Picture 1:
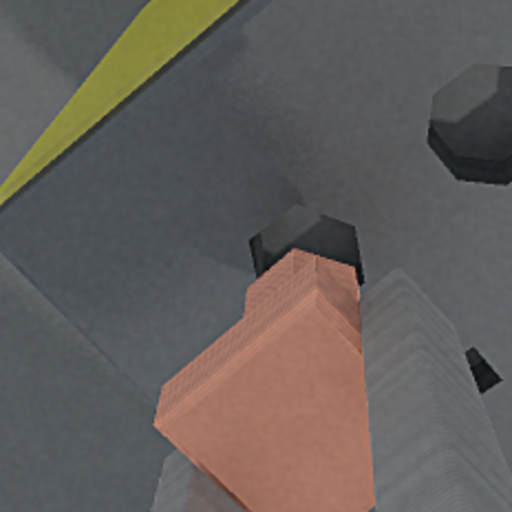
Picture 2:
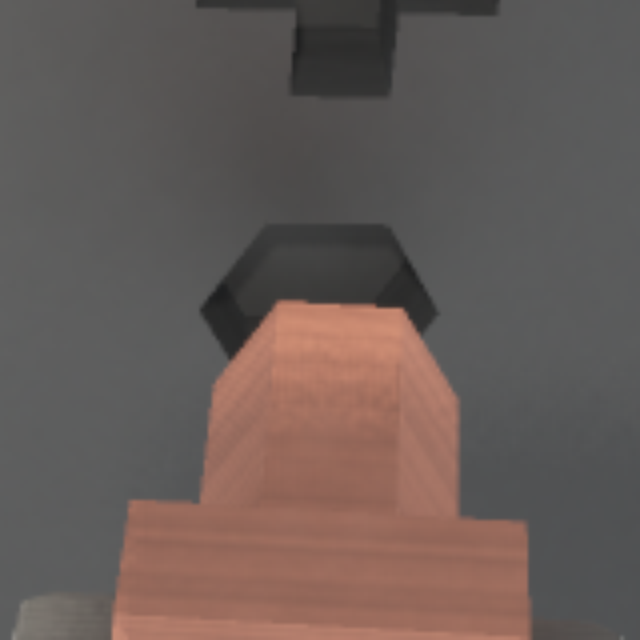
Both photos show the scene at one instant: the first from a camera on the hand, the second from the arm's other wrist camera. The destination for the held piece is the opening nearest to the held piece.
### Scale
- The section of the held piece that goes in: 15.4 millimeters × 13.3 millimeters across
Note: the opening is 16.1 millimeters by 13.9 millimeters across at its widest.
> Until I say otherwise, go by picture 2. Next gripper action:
Swing the held piece's rear end 7° to the right, pivoting on its tip. Move the held piece 1 mm away from the viewer. Then push it straight in.
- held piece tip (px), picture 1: (307, 306)
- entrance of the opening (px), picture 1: (307, 261)
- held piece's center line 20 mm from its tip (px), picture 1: (307, 376)
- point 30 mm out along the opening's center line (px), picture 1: (284, 376)
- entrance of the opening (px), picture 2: (319, 311)
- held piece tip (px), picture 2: (335, 392)
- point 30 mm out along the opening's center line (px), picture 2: (358, 627)
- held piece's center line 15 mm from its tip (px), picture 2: (326, 552)
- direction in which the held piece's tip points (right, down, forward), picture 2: [0.02, -0.41, 0.91]
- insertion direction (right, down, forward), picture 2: [-0.10, -0.41, 0.90]
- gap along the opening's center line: 10 mm
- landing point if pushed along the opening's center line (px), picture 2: (323, 292)
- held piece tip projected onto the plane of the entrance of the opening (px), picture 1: (313, 270)

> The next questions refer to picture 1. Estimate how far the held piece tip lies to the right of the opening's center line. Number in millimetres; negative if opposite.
1
